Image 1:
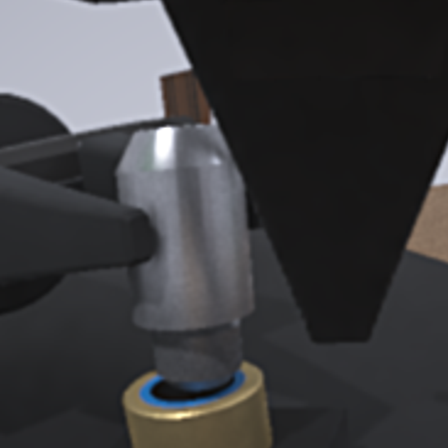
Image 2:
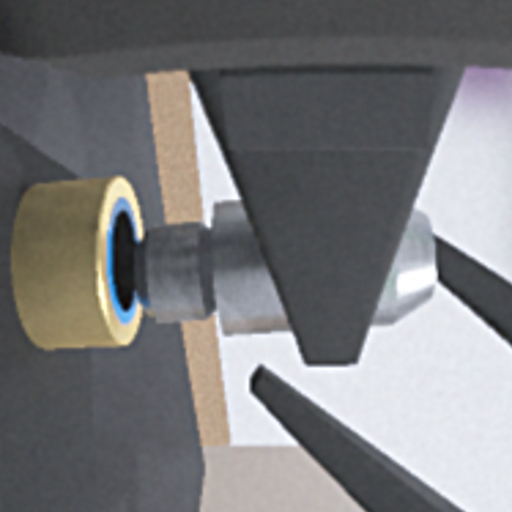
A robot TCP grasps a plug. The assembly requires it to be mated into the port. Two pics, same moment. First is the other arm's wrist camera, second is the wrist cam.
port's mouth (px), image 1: (192, 384)
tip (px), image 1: (201, 379)
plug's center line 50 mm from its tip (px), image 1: (176, 129)
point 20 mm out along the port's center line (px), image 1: (176, 292)
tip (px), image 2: (141, 275)
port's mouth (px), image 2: (124, 260)
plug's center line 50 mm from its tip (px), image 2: (425, 257)
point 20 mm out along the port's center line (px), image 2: (239, 255)
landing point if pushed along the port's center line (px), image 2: (129, 276)
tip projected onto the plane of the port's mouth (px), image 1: (202, 389)
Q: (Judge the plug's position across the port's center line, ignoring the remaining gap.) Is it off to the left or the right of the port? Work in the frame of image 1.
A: right
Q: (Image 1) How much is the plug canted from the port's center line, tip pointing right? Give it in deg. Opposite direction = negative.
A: -3
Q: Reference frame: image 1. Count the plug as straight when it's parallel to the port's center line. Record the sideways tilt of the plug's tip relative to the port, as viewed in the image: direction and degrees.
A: Left, 3°
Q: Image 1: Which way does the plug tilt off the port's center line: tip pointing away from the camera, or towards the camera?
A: towards
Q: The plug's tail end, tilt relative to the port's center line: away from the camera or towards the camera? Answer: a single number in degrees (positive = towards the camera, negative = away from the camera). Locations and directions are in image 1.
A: -2
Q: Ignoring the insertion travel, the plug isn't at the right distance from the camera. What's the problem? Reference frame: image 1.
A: It's too close to the camera.
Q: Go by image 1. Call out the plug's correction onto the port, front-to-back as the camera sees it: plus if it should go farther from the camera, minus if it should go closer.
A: +4 mm
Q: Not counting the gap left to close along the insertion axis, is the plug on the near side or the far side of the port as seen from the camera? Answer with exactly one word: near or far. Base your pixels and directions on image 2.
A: far
